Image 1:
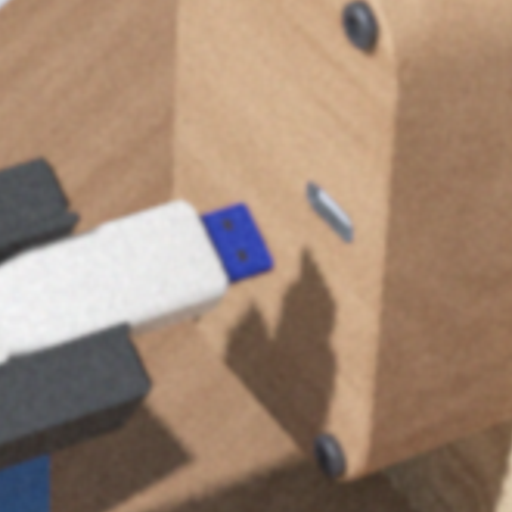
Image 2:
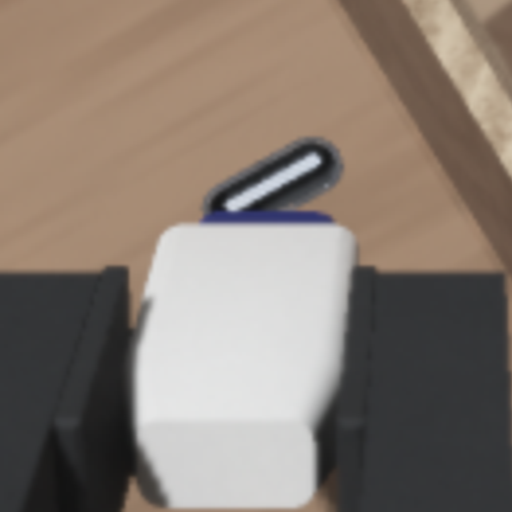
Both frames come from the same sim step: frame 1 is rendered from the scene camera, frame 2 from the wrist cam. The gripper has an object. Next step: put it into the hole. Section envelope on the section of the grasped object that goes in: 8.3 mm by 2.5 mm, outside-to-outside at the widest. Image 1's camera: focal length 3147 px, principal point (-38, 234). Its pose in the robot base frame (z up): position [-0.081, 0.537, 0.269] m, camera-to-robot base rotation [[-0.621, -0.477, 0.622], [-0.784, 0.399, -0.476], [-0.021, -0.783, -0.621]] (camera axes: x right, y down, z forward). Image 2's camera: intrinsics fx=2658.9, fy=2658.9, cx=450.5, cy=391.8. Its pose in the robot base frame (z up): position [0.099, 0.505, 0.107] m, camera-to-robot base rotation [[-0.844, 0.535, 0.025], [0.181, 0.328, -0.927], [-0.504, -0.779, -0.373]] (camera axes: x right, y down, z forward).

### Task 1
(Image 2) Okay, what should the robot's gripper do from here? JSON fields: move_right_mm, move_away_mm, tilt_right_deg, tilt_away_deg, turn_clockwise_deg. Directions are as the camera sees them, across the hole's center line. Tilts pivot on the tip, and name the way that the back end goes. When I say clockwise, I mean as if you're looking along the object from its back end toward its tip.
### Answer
{"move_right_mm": -0.1, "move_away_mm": 0.9, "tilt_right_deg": 1, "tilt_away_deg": 1, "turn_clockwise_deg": -30}
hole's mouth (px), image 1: (329, 211)
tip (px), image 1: (258, 236)
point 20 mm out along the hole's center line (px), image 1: (167, 268)
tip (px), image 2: (267, 230)
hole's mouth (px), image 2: (272, 187)
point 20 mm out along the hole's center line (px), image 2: (254, 315)
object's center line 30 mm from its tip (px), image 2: (229, 443)
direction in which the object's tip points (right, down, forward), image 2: [0.00, -0.40, 0.92]
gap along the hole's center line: 9 mm
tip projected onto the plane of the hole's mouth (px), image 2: (275, 174)
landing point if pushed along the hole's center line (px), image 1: (333, 210)
